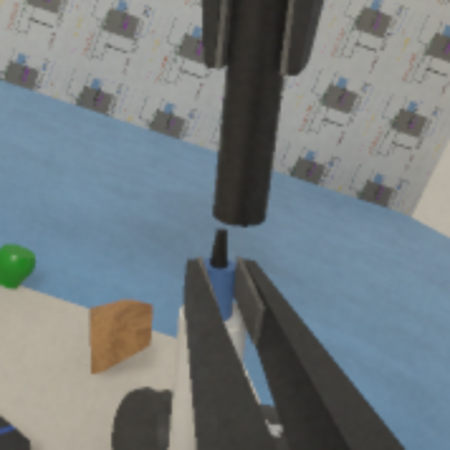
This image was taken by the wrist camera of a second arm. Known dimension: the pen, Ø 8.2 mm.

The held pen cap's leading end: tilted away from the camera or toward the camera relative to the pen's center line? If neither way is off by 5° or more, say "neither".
neither
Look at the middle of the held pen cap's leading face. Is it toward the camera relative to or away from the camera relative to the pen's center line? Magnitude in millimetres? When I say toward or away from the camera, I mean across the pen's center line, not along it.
Away, 1.4 mm
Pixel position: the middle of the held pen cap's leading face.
[238, 216]
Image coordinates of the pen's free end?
[222, 230]
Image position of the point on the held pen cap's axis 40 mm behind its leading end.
[260, 23]
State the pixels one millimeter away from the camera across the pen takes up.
1.9
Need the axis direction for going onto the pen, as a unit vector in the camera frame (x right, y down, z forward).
[0.01, 0.91, 0.41]
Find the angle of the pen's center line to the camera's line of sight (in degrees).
66°
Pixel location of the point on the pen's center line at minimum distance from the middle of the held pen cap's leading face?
[223, 217]
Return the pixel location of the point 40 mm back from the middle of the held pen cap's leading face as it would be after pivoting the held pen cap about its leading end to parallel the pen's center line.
[260, 23]
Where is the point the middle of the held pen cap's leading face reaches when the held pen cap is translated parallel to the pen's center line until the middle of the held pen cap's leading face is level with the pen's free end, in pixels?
[237, 229]
